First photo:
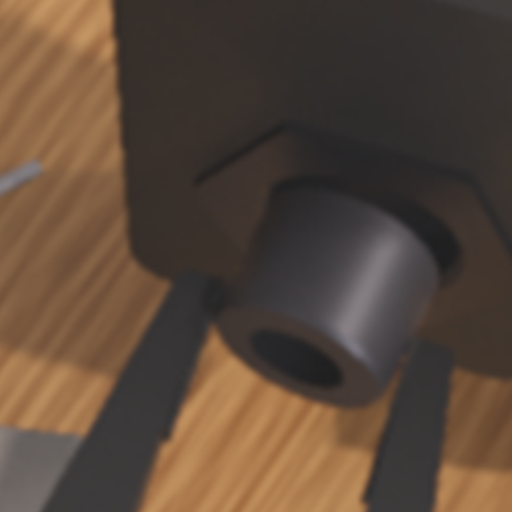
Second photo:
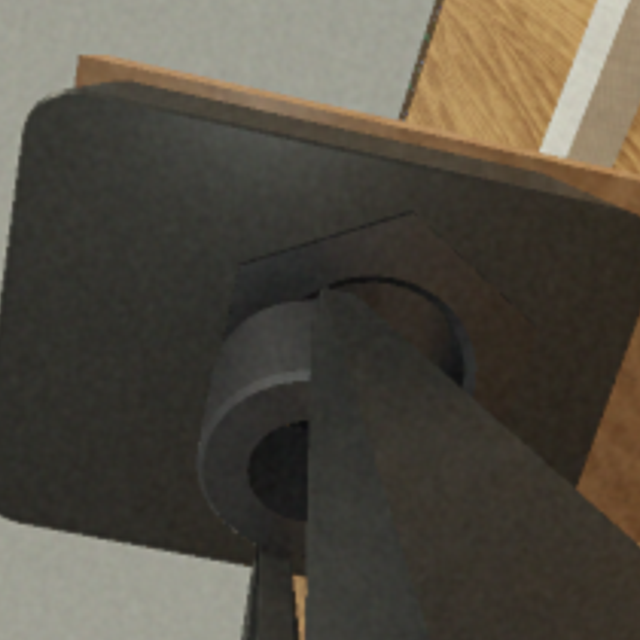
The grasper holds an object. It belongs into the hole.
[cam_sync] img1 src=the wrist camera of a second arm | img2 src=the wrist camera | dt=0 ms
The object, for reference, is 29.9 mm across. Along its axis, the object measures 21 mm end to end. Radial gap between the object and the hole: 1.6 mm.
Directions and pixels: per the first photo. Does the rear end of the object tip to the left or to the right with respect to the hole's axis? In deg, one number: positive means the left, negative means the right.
+7.2
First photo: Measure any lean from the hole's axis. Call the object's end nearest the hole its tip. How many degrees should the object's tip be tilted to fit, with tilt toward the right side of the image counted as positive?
-7.2°
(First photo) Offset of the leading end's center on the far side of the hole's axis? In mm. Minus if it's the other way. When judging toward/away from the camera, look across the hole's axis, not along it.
-11.1
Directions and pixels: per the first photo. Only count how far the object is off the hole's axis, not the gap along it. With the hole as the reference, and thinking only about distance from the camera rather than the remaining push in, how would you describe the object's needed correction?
Further from the camera
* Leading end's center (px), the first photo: [351, 248]
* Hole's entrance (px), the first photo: [358, 238]
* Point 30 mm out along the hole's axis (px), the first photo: [304, 400]
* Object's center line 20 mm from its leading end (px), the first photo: [298, 355]
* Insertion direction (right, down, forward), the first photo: [0.32, -0.93, 0.21]
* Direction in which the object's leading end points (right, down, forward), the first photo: [0.43, -0.88, 0.19]
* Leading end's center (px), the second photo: [306, 386]
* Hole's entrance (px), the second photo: [368, 378]
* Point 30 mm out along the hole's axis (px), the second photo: [397, 477]
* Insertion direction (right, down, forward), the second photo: [0.00, -0.25, 0.97]
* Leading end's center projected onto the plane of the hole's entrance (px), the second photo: [304, 365]
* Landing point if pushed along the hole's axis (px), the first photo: [365, 205]
